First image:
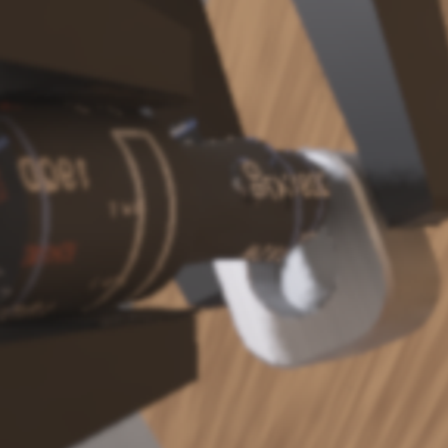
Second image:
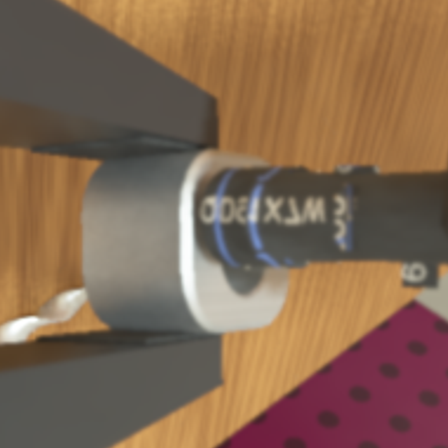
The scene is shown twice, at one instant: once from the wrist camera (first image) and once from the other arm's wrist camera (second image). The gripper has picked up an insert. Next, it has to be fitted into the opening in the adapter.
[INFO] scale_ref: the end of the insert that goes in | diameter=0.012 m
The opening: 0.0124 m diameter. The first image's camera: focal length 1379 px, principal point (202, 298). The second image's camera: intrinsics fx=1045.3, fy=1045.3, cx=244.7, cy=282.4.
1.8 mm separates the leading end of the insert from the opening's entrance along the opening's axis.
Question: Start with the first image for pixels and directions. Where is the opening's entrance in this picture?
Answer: (291, 266)

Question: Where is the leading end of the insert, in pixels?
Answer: (287, 198)

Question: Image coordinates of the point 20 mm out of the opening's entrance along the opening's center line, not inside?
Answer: (208, 271)

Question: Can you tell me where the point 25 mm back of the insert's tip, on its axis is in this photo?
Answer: (172, 203)

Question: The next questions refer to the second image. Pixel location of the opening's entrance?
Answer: (246, 246)

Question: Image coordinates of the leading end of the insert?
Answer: (226, 216)

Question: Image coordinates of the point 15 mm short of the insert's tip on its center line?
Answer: (338, 217)

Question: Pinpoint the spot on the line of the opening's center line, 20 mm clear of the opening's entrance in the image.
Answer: (390, 242)

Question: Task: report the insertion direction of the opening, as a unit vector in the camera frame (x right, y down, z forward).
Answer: [-0.85, 0.01, 0.52]

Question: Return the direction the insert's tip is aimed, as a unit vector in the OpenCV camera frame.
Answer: [-0.87, -0.04, 0.50]

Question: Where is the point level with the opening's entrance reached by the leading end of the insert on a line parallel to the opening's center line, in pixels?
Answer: (213, 217)

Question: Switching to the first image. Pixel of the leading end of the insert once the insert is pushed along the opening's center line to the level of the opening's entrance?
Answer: (294, 198)

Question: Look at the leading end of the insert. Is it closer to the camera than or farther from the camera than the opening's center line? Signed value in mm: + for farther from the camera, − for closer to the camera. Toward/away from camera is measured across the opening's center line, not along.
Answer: -1

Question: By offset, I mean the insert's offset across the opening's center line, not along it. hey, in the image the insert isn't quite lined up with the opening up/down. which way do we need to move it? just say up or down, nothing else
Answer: down

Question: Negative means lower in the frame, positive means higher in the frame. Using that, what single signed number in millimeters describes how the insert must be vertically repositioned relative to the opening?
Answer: -8 mm

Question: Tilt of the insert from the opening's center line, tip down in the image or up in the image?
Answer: Up

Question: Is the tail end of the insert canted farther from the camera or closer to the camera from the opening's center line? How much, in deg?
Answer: 2° farther

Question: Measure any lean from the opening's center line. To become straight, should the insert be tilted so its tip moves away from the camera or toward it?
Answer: It should be tilted so its tip moves away from the camera.
